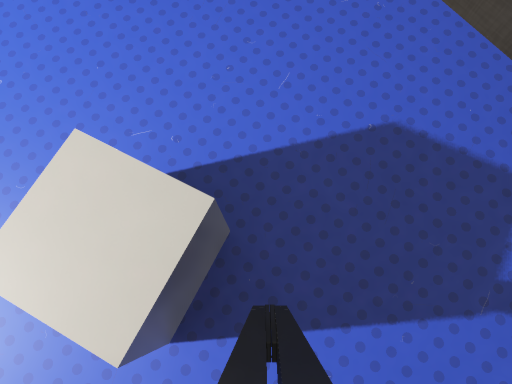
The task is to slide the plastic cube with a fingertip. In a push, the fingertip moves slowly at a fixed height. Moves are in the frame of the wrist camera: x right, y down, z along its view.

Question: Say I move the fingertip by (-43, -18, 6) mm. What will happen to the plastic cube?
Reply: It slides along with almost no turn.
